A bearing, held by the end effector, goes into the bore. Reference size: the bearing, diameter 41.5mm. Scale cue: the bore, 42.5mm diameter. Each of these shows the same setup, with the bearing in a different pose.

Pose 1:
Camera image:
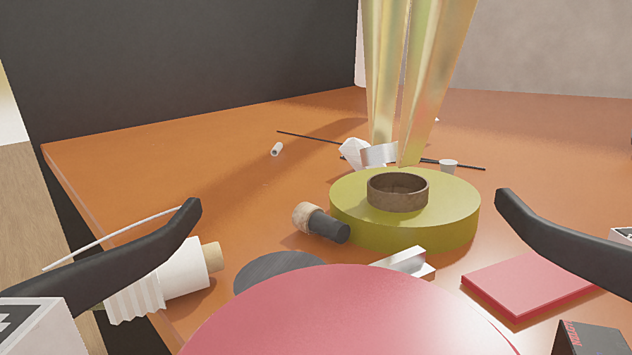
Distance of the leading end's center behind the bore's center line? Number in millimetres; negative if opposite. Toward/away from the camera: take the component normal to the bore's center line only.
-4.2
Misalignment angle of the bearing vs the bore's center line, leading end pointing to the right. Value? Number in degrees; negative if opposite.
+11.1
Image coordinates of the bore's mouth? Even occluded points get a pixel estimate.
(397, 182)
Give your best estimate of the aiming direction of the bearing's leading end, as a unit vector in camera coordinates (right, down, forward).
[0.17, 0.99, 0.01]
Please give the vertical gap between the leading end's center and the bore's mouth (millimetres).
17.3

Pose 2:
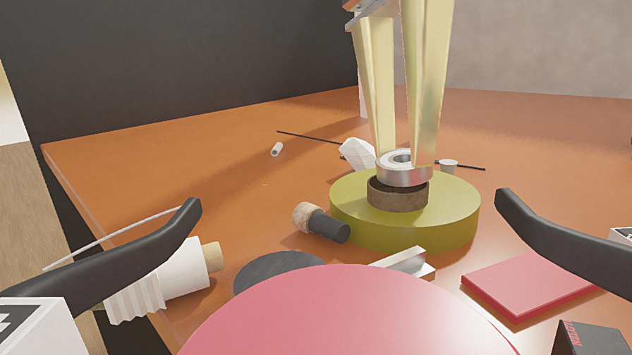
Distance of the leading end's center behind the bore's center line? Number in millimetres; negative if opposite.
+4.8
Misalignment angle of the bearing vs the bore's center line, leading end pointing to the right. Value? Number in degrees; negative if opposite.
+5.1
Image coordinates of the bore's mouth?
(397, 182)
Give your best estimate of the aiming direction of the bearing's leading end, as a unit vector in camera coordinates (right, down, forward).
[0.16, 0.90, 0.41]
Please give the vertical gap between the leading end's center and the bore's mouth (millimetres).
4.8

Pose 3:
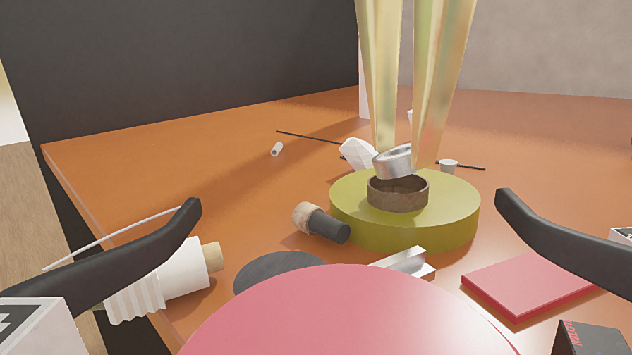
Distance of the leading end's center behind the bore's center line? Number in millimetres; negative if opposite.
-7.1
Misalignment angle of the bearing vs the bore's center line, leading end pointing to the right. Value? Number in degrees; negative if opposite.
+18.2
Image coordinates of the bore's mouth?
(397, 182)
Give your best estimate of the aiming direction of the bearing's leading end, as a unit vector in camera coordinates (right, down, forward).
[0.34, 0.92, 0.19]
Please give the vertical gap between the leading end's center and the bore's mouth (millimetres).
14.1

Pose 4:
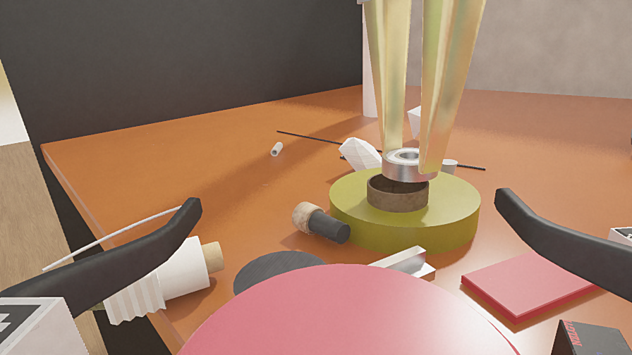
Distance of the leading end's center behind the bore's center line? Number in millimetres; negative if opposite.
+7.1
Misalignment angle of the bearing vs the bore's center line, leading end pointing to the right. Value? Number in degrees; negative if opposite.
0.0
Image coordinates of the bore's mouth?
(397, 182)
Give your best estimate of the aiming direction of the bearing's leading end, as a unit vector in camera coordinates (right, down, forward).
[0.06, 0.93, 0.37]
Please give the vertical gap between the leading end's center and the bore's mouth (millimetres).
5.9

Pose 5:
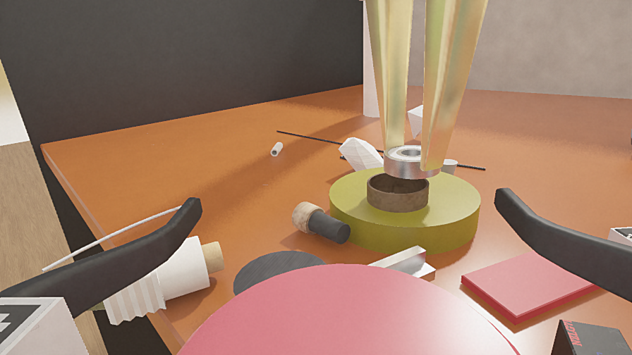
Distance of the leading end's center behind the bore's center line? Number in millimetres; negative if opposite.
+7.8
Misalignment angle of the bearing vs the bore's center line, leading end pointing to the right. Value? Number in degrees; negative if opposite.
+0.1
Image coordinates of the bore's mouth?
(397, 182)
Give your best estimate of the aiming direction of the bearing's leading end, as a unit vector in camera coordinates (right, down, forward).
[0.06, 0.93, 0.36]
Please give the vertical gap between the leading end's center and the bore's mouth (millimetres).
7.9

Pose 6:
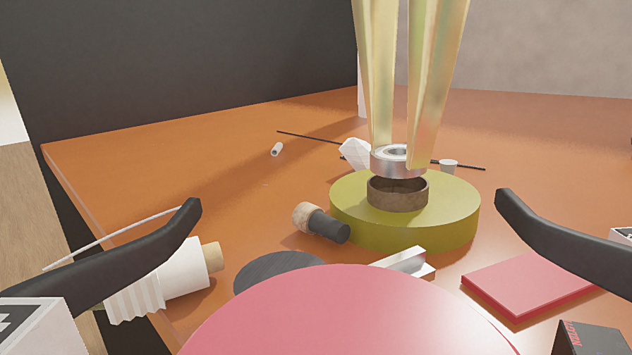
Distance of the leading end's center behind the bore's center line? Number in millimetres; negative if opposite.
0.0
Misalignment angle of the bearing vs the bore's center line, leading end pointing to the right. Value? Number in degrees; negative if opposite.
0.0
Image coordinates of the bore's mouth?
(397, 182)
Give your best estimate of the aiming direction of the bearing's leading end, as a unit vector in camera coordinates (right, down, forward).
[0.06, 0.93, 0.37]
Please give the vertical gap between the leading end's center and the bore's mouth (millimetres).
11.1
